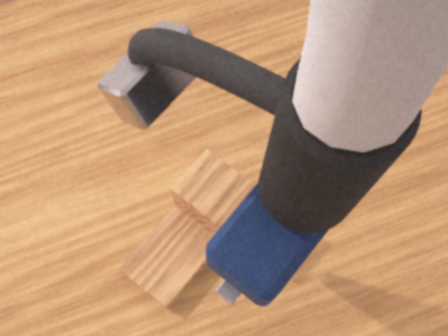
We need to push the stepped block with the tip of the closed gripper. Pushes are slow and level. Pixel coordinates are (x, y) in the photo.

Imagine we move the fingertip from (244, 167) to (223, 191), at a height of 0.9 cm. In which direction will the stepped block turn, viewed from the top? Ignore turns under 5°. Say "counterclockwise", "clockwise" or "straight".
straight
